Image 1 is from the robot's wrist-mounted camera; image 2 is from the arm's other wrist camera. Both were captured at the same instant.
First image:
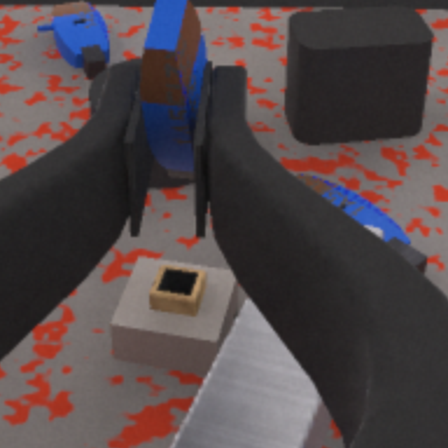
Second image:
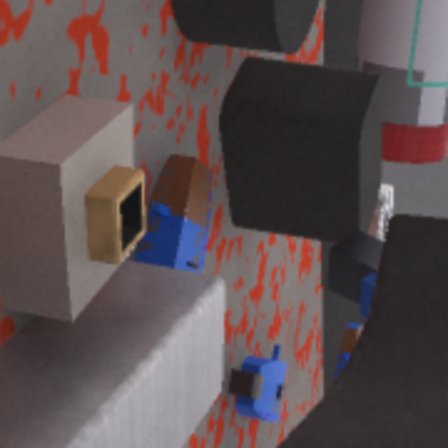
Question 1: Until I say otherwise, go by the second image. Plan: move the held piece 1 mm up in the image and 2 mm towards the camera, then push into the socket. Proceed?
Not yet. Tilt the held piece's tail end 13° up in the image and 21° away from the camera, pivoting on its tip. Turn it 2° clockwise, as seen from its tail end. Then make that move, and guide it straight in.
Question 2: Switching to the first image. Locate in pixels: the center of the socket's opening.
(178, 281)
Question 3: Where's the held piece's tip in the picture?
(187, 165)
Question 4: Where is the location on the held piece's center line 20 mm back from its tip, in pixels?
(178, 102)
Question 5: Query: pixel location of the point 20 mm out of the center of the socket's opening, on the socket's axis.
(175, 200)
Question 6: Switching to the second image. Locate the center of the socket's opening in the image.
(131, 216)
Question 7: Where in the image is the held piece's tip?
(342, 259)
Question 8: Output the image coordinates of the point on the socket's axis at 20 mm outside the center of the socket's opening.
(283, 242)
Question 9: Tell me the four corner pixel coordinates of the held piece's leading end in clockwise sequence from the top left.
(328, 247), (358, 229), (354, 269), (326, 288)
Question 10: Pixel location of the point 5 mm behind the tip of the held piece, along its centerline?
(375, 274)
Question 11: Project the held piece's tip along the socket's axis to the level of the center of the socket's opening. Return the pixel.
(137, 224)
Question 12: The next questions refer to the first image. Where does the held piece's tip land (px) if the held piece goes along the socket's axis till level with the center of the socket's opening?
(189, 277)
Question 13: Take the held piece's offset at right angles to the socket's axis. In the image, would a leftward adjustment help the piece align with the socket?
Yes
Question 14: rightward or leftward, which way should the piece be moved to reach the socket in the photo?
leftward
